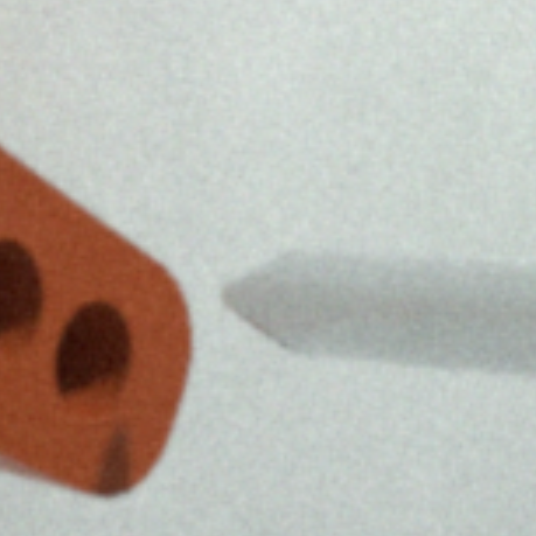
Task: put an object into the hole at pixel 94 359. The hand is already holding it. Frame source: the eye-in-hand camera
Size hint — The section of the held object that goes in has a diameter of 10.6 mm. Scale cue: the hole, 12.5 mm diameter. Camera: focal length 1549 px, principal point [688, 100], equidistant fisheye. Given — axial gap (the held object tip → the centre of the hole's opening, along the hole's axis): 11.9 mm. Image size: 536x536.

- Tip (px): [229, 294]
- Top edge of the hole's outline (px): [103, 300]
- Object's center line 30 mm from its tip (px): [474, 314]
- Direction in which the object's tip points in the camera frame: [-0.91, 0.01, 0.41]
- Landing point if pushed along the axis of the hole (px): [141, 280]
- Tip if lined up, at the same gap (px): [183, 377]
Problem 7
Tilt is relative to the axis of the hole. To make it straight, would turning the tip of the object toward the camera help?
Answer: Yes
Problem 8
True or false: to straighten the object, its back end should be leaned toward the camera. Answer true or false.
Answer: false
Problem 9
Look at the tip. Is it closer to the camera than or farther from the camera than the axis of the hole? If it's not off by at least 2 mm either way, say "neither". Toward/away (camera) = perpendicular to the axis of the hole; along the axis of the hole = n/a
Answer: Farther
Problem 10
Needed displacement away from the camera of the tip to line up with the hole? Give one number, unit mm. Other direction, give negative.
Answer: -5.6
